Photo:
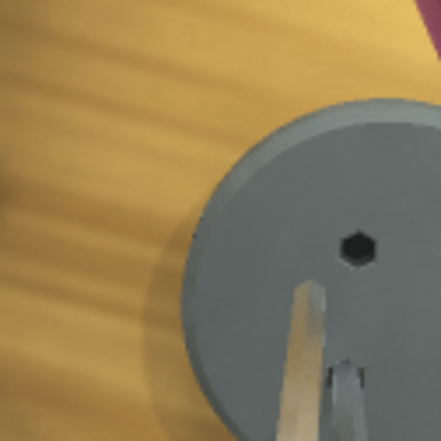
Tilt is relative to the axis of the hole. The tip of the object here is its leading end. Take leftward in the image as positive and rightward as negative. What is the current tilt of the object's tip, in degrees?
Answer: -2°

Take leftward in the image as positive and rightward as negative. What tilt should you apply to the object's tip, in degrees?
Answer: 2°

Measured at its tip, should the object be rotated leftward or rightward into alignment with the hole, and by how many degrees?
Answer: Leftward, 2°

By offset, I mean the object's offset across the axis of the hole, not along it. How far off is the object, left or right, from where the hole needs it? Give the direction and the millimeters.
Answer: 5.6 mm left

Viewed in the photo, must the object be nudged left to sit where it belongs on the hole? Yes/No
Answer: No

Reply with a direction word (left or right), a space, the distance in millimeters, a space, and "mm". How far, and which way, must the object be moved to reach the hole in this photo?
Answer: right 5.6 mm
